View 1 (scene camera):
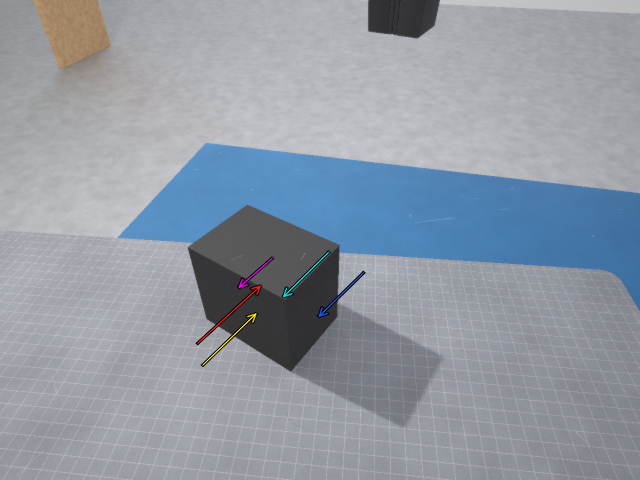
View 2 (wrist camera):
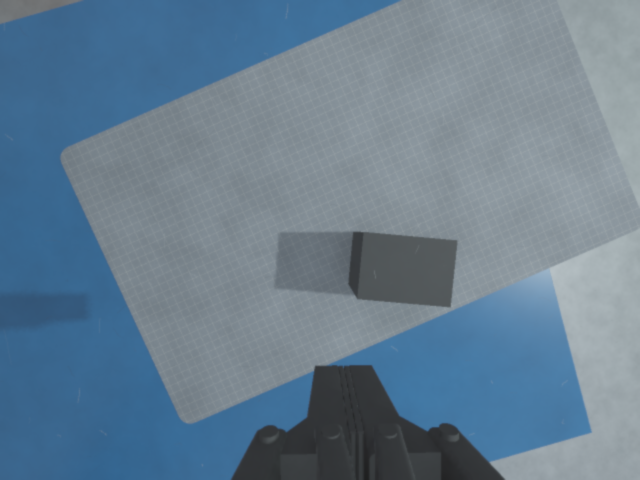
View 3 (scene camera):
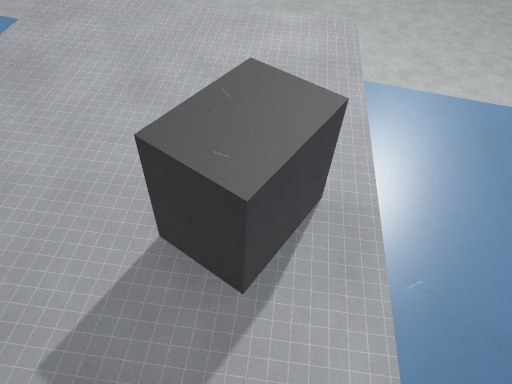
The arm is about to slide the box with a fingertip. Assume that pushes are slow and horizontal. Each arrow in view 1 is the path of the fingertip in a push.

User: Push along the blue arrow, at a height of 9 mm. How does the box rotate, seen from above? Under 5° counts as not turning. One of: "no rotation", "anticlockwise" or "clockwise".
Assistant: clockwise

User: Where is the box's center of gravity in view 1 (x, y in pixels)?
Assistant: (268, 284)
